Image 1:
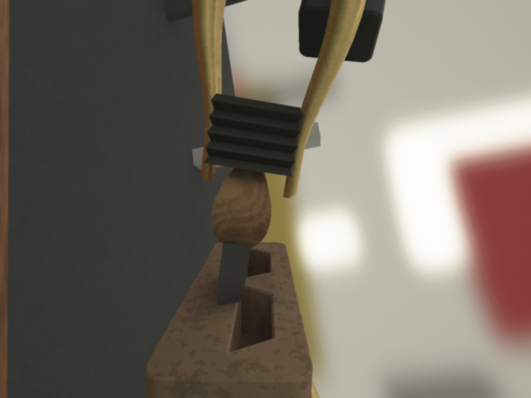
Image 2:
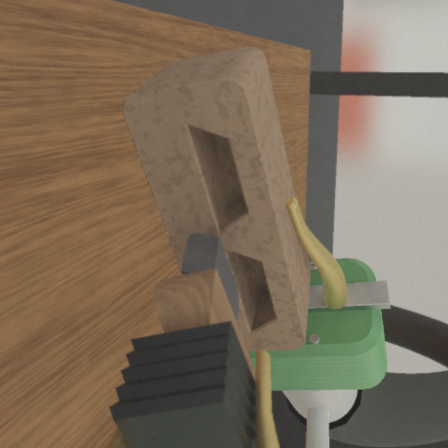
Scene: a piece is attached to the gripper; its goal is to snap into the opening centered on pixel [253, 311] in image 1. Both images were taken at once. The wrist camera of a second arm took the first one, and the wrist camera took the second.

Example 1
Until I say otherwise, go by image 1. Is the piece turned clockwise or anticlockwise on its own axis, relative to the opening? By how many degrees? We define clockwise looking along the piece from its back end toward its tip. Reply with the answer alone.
anticlockwise, 2°
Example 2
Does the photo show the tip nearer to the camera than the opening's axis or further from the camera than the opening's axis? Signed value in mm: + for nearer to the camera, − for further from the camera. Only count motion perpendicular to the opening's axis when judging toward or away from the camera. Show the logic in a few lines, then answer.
Image 1: tip at (231, 286), opening at (253, 311)
Image 2: tip at (218, 261), opening at (253, 292)
Let g be the gap along the axis, d the offset away from image 1's camera, and s the offset to the right in image 1
s ≈ -7.9 mm
In image 1 it looks 9.1 mm out along the axis: 0.88 g + 0.48 d + 0.02 s = 9.1
In image 2 it looks -7.7 mm out along the axis: 0.7 g - 0.64 d - 0.32 s = -7.7
Solving: g = 1.1 mm, d = 17.2 mm
=> -17.2
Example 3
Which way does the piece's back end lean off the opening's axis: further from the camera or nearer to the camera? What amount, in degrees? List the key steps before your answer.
If it were straight, the piece would be seen about 66° from end-on
It's seen about 63° from end-on
Its back end leans 66 - 63 = 3° nearer to the camera, so its tip points further from the camera
=> nearer, 3°
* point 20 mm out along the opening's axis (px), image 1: (254, 253)
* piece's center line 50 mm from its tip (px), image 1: (251, 157)
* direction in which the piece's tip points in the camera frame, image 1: [-0.16, 0.97, 0.18]
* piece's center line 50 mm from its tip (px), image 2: (202, 388)
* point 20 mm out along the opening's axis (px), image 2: (243, 335)
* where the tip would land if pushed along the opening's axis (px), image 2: (219, 259)
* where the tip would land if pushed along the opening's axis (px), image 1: (231, 289)
